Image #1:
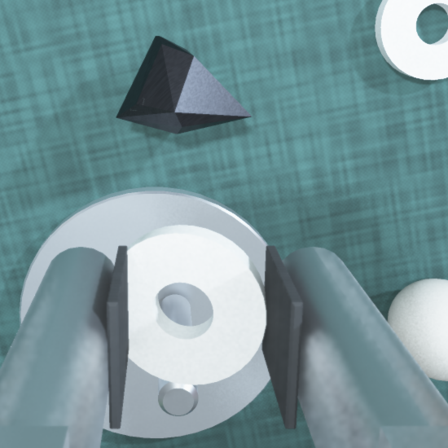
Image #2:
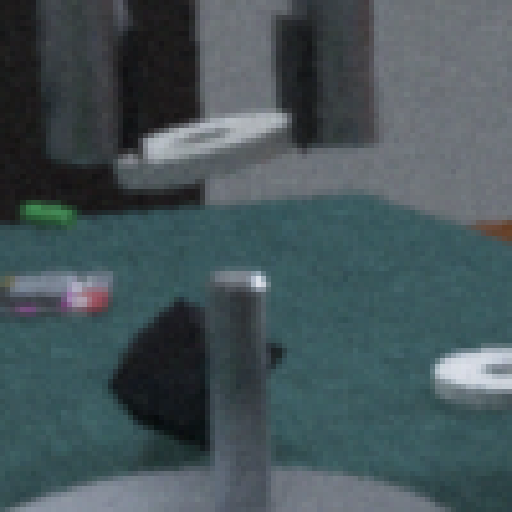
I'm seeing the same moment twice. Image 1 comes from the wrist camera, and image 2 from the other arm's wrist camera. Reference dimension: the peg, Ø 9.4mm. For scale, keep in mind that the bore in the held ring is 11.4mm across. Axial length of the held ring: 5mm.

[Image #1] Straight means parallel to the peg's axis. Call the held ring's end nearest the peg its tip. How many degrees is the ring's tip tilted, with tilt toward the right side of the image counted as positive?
12°
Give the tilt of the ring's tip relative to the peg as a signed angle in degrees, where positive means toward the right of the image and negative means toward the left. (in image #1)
+12°
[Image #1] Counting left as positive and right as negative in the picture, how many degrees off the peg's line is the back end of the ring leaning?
12°
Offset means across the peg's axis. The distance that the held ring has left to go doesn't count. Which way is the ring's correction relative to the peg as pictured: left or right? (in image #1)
Left
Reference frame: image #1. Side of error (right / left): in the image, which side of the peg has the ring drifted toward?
Right
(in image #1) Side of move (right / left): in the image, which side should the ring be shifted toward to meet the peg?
Left
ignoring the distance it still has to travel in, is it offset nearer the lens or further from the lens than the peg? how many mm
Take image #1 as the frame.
nearer the lens, 32 mm
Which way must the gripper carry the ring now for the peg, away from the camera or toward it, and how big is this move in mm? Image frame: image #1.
Away from the camera, 32 mm.
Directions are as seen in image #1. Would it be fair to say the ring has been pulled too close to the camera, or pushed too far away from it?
pulled
